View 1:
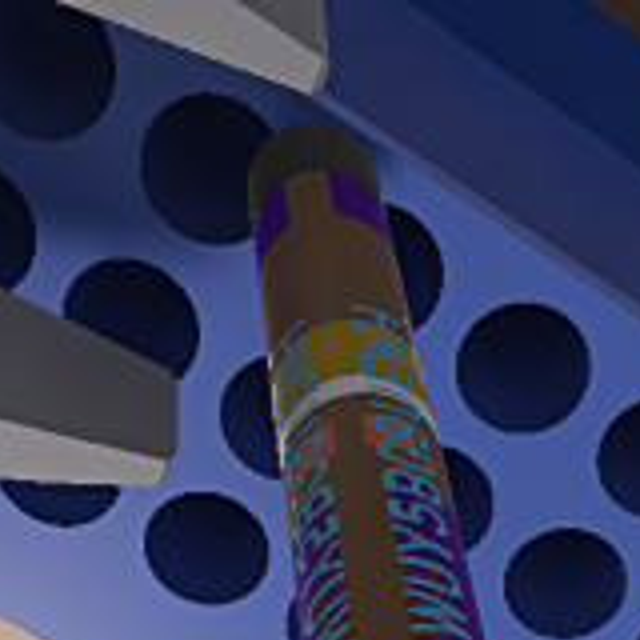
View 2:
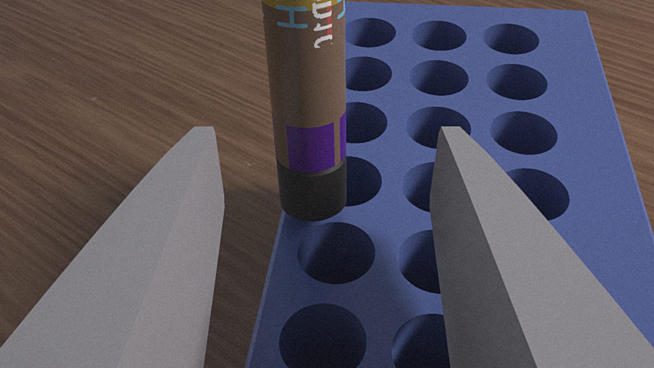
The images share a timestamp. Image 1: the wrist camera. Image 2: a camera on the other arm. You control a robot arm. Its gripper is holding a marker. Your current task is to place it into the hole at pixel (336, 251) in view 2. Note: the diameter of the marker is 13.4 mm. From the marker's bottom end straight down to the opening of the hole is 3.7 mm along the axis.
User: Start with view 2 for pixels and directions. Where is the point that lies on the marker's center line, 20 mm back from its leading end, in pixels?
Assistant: (309, 118)
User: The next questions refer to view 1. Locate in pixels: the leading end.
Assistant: (312, 185)
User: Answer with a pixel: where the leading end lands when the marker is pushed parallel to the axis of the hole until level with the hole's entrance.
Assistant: (314, 173)
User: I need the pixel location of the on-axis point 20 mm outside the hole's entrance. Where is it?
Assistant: (193, 245)
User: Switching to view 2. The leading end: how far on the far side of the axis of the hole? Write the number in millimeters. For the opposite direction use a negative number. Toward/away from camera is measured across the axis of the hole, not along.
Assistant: 10
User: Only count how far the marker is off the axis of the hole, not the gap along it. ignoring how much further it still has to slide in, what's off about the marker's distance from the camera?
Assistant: it's too far
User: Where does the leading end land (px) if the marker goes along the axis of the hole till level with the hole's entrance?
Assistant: (314, 215)
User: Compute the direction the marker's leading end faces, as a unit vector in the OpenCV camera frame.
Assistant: [0.03, 0.79, 0.61]
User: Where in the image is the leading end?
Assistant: (313, 203)
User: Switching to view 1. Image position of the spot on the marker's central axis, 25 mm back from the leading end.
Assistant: (332, 298)
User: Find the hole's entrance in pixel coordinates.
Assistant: (212, 171)
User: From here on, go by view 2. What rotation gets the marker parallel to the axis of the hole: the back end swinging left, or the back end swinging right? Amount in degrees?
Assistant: Left, 0.5°
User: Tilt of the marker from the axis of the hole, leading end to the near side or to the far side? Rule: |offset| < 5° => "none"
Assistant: Near side
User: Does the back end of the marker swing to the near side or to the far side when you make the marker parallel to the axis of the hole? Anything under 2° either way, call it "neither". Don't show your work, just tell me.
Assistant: Near side
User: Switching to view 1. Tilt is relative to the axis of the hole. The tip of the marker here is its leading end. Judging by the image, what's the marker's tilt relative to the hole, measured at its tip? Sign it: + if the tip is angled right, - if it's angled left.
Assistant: -8.1°
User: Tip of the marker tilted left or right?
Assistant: Left
